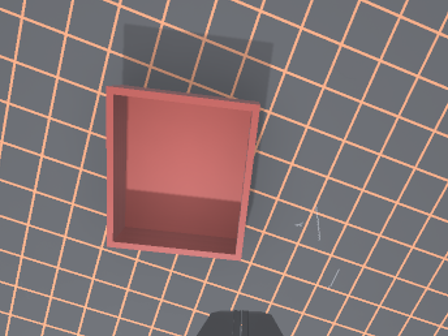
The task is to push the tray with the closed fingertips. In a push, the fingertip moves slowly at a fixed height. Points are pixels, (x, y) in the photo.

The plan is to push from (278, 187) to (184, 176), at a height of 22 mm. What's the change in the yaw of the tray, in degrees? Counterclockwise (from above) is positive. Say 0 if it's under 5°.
0
